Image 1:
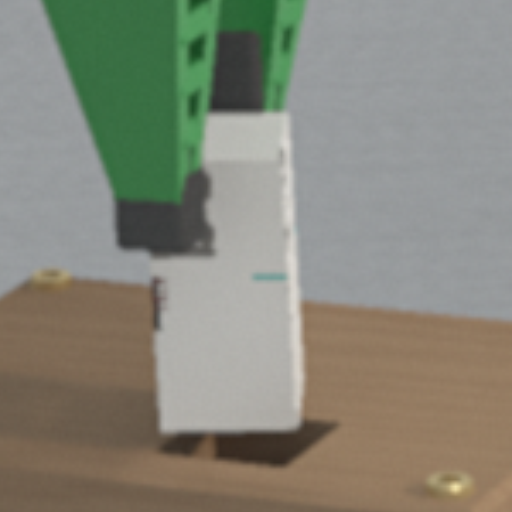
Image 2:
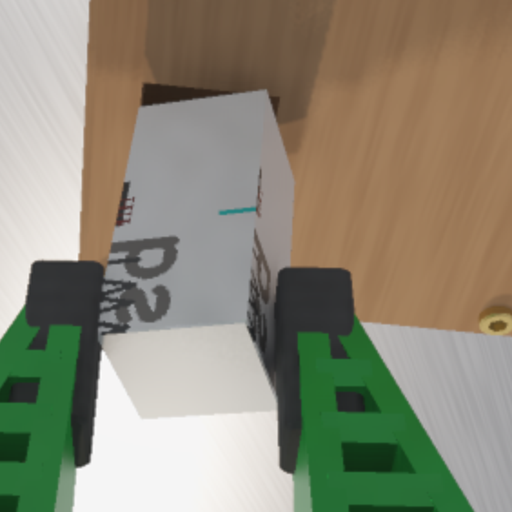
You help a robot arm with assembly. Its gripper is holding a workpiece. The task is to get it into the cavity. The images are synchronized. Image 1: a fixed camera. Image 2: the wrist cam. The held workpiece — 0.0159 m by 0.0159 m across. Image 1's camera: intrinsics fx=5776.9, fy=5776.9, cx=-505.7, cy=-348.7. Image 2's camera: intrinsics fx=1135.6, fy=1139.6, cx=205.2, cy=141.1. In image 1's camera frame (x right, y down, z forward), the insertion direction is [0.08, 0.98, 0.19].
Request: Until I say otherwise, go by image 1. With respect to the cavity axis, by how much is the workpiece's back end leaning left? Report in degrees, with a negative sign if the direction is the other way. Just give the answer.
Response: 0

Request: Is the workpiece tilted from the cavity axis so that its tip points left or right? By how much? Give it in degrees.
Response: 0°

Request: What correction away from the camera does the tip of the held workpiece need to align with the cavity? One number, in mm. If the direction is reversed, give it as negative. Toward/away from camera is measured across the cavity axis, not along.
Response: -2.6

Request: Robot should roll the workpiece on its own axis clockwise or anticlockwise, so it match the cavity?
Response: clockwise

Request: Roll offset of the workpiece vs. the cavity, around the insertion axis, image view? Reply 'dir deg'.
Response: ccw 21

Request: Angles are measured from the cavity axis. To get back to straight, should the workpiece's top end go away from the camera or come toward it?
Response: Away

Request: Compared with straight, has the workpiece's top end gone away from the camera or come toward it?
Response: Toward

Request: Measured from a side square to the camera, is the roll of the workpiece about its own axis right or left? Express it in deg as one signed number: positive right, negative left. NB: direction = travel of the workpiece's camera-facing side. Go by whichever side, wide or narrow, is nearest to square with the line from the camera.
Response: -4

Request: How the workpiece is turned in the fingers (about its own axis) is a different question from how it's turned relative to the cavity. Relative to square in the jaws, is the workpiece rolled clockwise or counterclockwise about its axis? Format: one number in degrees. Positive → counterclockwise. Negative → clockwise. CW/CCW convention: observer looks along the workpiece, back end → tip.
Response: +17
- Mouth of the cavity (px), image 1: x=247, y=437
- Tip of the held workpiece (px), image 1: x=232, y=406
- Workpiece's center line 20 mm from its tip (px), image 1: x=223, y=247
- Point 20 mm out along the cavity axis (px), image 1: x=238, y=275
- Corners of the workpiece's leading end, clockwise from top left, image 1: x=170, y=382, x=303, y=379, x=297, y=430, x=161, y=432
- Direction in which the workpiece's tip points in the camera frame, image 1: [0.09, 0.97, 0.24]
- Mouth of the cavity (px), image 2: x=204, y=139
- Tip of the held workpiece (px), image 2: x=218, y=144
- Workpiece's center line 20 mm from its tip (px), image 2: x=203, y=269
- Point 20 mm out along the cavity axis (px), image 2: x=197, y=259
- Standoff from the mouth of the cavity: 3.1 mm
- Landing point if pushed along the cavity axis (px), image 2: x=219, y=126
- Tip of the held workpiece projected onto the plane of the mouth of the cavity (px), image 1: x=234, y=431

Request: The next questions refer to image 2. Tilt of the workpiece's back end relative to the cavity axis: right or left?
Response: Left

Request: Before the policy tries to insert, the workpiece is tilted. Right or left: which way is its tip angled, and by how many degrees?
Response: Right, 3 degrees
